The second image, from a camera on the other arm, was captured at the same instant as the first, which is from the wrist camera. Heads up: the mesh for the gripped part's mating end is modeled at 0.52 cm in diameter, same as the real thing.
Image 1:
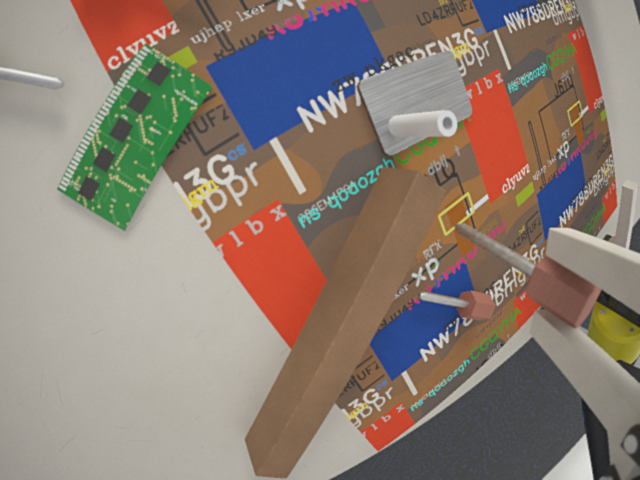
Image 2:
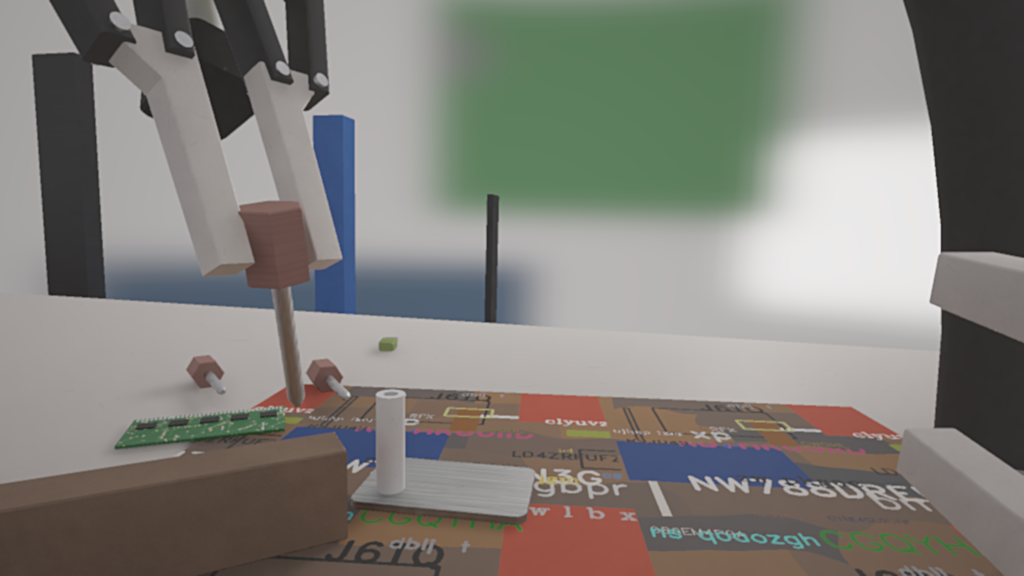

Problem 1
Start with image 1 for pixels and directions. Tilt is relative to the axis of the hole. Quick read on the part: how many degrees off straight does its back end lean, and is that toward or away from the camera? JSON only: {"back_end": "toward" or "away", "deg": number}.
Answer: {"back_end": "away", "deg": 8}

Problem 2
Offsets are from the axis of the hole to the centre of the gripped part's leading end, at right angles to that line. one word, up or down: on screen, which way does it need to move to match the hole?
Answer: up

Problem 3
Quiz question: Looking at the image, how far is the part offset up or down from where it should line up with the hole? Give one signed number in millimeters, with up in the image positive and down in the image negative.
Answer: -42.3 mm

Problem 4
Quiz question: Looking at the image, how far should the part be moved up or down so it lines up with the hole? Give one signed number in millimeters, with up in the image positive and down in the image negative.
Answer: +42.3 mm

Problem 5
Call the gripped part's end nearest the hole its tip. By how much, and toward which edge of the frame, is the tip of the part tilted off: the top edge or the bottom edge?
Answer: 11° toward the top edge

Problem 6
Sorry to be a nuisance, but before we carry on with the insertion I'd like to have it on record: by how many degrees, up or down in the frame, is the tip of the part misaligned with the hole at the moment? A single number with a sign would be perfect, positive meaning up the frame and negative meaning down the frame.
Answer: +11°

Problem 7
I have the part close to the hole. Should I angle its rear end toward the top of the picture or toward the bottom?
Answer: Top

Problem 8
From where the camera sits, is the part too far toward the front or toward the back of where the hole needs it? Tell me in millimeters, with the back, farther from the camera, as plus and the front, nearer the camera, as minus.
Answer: +4.9 mm

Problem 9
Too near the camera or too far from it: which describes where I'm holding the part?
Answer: Too far from it.

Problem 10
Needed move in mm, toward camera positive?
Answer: 4.9 mm
